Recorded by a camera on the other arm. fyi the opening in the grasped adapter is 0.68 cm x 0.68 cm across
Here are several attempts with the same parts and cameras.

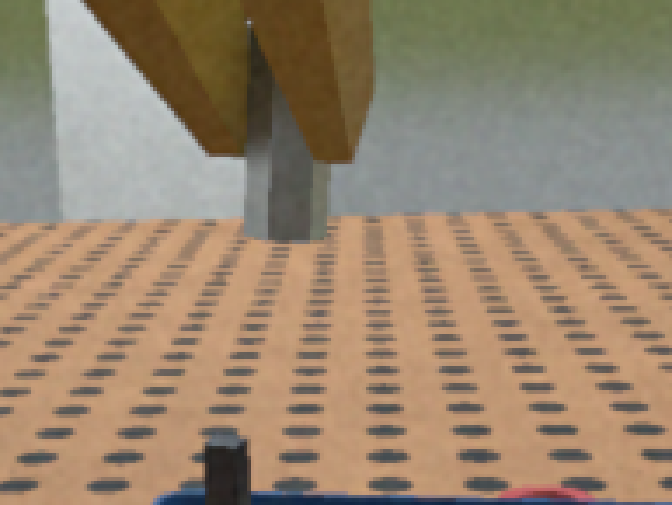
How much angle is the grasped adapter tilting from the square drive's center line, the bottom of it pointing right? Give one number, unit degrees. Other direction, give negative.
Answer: -3.4
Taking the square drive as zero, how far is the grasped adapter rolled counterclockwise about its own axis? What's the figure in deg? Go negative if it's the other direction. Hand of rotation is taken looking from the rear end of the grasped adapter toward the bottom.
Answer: -3.8
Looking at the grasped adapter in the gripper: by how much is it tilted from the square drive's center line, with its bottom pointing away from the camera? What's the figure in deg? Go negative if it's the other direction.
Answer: -1.5
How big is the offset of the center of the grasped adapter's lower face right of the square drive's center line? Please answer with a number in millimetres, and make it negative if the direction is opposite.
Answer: 11.6
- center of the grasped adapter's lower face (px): [285, 238]
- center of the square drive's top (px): [226, 440]

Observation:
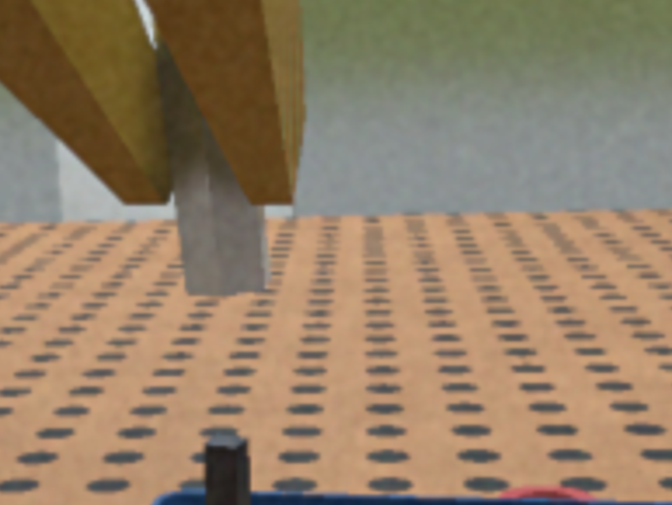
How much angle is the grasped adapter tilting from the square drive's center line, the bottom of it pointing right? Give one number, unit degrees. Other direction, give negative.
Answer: 4.6
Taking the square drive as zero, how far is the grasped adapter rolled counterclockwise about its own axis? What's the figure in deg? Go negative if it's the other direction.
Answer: 14.7
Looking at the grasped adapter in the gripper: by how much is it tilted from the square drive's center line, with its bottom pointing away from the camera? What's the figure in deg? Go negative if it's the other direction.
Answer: 2.2
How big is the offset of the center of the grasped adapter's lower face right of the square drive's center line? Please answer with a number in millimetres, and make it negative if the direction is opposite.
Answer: 1.4
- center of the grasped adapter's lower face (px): [229, 287]
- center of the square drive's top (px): [226, 440]

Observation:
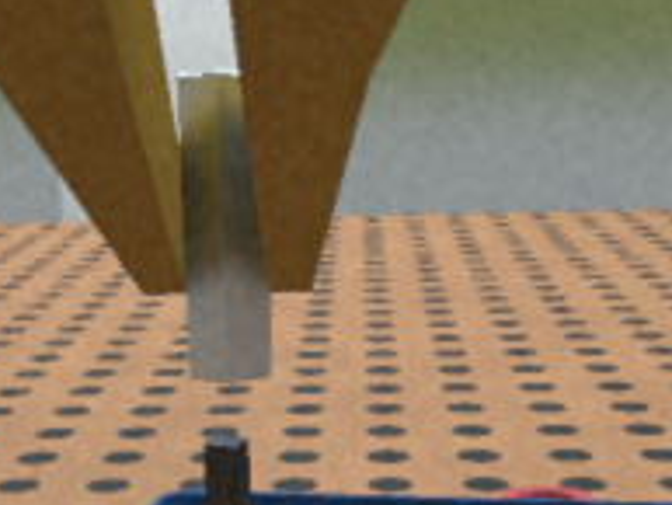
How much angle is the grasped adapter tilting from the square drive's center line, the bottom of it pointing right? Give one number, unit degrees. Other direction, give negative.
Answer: 0.0
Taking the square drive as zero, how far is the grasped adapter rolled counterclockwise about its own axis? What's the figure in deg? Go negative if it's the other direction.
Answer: 18.8
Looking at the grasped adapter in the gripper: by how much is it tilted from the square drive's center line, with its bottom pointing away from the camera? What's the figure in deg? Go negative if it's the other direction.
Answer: 0.0
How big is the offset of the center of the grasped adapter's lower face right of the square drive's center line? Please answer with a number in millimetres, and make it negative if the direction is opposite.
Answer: 1.4
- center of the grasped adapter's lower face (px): [231, 372]
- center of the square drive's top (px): [226, 440]

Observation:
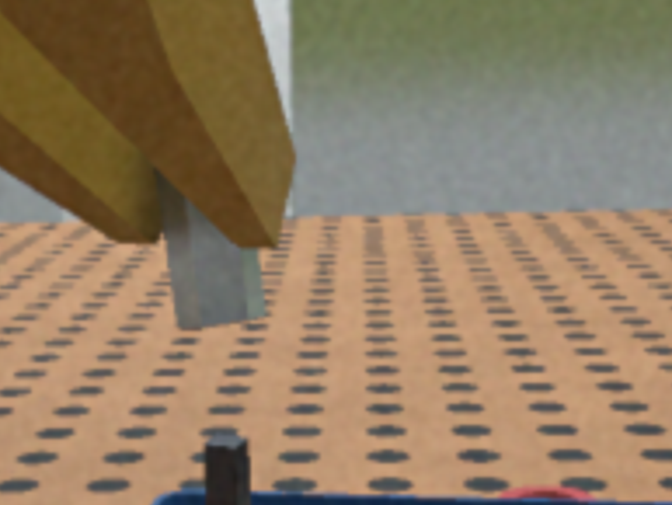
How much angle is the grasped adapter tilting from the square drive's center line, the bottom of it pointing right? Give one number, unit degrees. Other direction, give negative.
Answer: 5.5
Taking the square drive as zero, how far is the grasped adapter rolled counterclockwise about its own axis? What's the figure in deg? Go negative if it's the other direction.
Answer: -0.4
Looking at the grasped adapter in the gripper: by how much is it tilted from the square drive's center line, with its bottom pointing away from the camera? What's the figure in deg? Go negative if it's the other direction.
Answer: -8.2
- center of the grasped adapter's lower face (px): [222, 323]
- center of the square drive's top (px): [226, 440]

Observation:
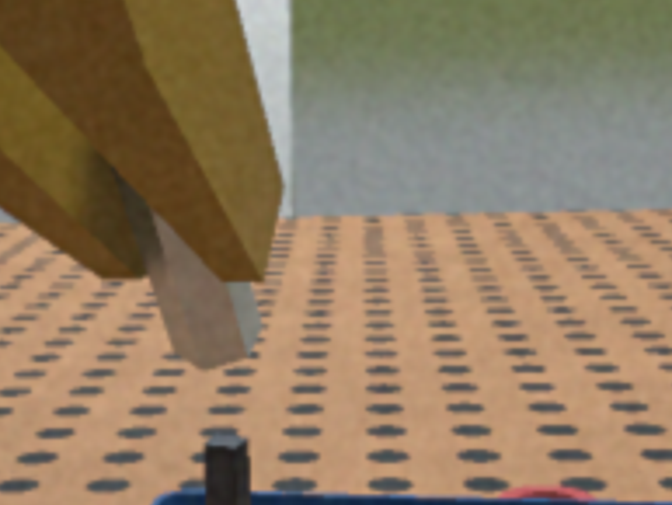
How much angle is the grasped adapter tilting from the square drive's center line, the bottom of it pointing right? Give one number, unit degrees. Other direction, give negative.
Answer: 11.6
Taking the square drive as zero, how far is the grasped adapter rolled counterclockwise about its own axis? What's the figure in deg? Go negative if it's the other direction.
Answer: 0.0
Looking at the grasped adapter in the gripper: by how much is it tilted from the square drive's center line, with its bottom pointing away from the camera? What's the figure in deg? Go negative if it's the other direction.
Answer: 27.4
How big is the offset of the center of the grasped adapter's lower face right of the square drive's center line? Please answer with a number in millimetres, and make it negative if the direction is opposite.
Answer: -0.6
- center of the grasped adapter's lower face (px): [218, 341]
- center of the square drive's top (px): [226, 440]

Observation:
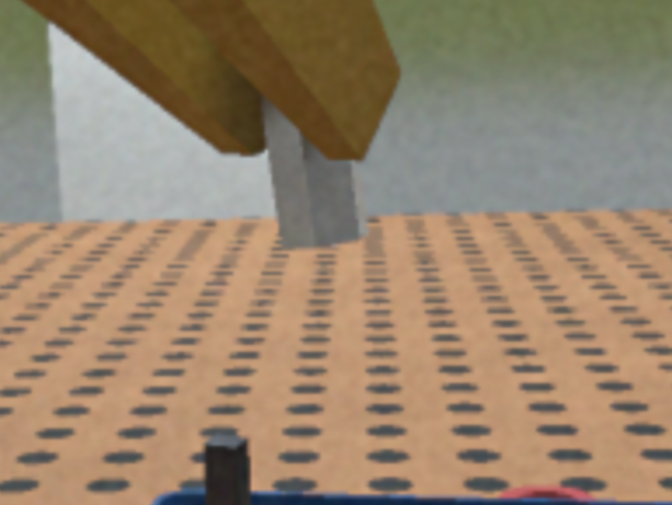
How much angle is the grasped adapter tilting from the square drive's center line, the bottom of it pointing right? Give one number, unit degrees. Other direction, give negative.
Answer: 6.9
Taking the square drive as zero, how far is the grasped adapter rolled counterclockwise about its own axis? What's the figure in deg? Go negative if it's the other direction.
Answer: 7.9
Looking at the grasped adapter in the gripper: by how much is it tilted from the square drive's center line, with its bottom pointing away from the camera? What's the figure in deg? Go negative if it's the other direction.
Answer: -2.4
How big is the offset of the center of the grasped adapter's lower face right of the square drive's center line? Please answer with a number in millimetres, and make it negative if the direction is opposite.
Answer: 17.7
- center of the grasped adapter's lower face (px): [325, 242]
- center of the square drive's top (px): [226, 440]

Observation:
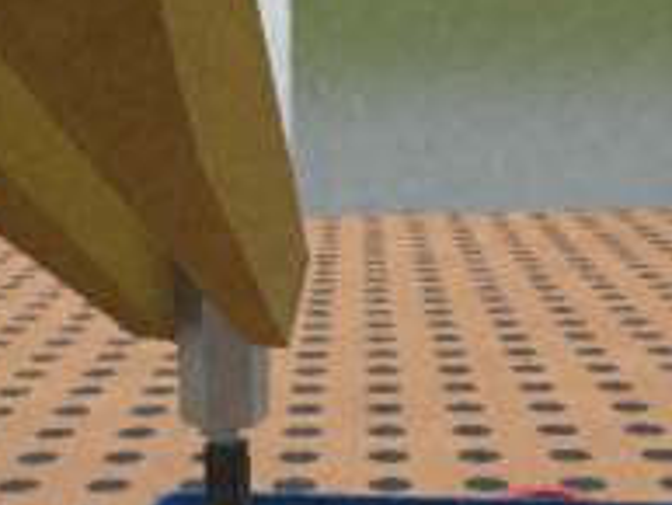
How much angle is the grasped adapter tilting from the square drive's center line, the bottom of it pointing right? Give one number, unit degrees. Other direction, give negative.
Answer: 0.1
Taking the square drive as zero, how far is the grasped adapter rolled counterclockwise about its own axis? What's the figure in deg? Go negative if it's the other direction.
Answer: 0.0
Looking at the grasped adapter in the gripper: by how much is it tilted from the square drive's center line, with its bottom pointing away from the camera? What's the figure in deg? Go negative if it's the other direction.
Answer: 0.2
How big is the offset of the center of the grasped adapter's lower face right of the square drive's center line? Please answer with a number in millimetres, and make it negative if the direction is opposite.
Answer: 0.0
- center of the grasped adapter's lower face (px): [225, 419]
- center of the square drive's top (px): [226, 440]

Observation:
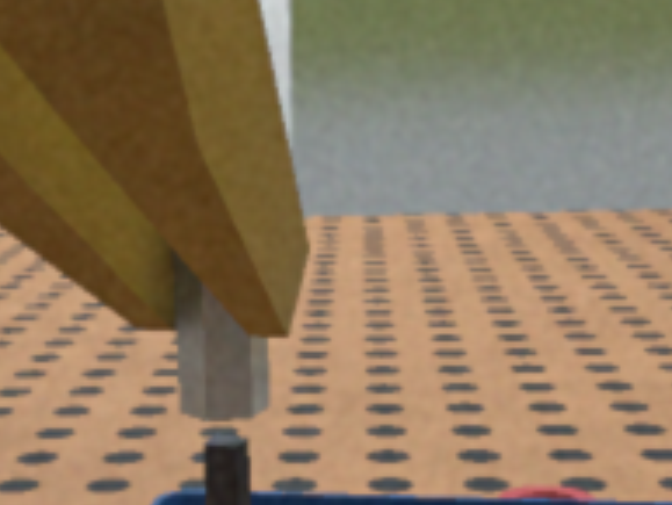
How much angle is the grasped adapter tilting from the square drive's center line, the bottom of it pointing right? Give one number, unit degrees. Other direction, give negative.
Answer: 0.0
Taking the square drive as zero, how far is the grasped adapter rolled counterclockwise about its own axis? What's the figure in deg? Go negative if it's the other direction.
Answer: 0.0
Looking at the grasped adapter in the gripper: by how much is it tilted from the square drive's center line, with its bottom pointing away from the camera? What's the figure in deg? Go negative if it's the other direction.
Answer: 0.0
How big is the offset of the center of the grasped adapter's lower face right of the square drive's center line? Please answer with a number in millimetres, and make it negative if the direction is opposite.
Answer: 0.0
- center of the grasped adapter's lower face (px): [225, 410]
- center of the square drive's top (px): [226, 440]
